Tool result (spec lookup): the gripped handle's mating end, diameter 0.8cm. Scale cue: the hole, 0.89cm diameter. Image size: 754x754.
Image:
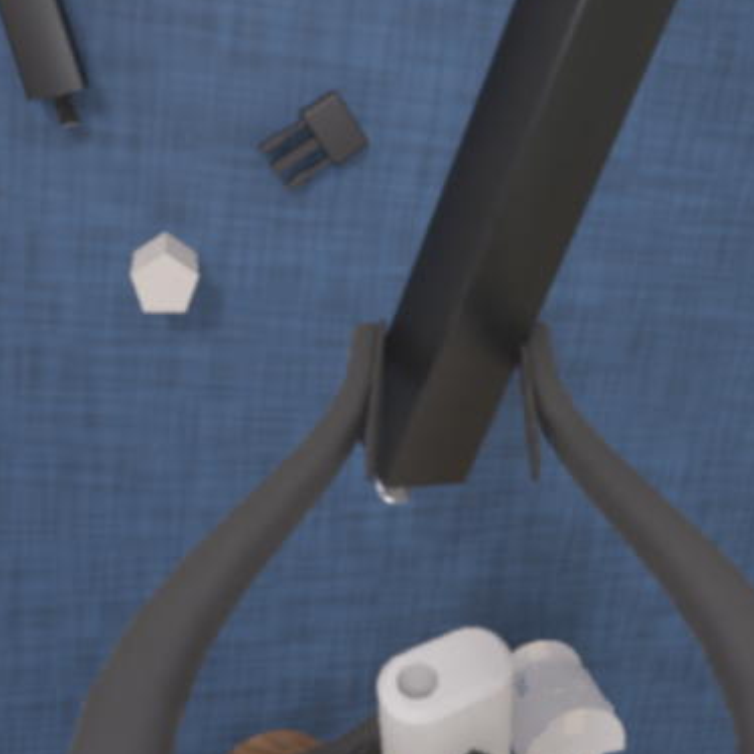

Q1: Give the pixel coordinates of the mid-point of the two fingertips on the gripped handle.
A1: [451, 332]
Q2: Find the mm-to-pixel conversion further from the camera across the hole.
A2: 4.2
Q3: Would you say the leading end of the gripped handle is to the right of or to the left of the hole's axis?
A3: Left
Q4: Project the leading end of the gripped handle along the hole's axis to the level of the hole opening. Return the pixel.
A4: [397, 580]
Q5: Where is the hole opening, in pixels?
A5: [417, 680]
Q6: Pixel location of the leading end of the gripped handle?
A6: [393, 490]
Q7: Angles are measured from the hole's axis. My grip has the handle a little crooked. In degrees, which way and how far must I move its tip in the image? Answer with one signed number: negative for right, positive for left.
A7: -19°
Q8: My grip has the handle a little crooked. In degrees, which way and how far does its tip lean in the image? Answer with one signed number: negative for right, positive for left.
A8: 19°
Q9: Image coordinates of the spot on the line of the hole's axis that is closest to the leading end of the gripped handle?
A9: [413, 587]
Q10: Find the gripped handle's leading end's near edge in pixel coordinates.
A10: [393, 503]
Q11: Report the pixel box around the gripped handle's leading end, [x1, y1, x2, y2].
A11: [376, 478, 409, 504]
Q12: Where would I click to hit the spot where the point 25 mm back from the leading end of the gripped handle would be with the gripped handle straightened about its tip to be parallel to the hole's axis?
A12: [387, 398]
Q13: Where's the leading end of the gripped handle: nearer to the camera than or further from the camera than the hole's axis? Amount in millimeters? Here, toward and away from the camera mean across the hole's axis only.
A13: 26.8 mm further
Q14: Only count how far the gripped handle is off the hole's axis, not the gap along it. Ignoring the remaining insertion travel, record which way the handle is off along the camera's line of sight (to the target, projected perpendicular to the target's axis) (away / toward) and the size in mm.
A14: Away, 26.8 mm
